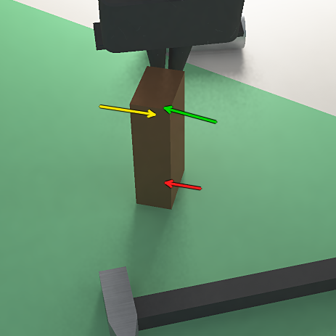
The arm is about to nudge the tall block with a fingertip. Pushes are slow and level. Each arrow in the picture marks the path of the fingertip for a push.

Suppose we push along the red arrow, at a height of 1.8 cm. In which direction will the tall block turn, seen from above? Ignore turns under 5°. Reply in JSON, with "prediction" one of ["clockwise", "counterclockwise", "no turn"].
{"prediction": "clockwise"}
